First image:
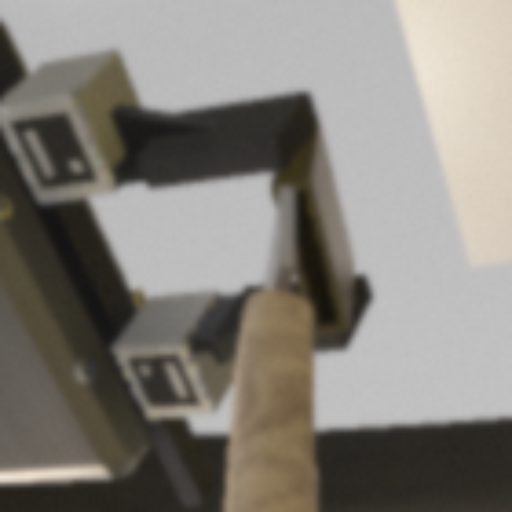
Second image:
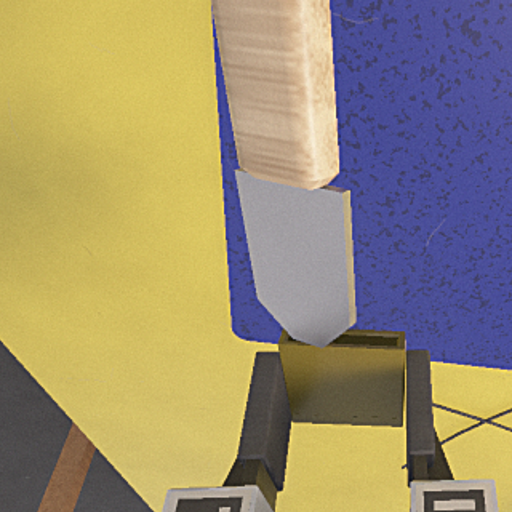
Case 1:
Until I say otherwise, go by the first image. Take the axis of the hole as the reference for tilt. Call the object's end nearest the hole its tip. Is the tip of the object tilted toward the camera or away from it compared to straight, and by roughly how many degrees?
Away from the camera, 2°
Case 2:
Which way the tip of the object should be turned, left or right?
It should be turned to the right.
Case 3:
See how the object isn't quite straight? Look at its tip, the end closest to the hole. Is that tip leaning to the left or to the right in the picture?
Left
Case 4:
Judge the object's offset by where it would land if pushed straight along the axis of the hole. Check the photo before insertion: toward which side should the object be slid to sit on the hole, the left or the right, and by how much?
The right, 6.7 mm
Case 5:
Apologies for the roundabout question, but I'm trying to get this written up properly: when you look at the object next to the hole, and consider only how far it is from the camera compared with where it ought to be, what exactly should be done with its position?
Move it farther from the camera
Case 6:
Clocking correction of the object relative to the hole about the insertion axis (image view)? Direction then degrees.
CCW 25 deg
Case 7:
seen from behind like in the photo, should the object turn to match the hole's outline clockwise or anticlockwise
anticlockwise
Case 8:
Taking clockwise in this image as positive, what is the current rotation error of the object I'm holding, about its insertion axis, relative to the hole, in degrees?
+25°
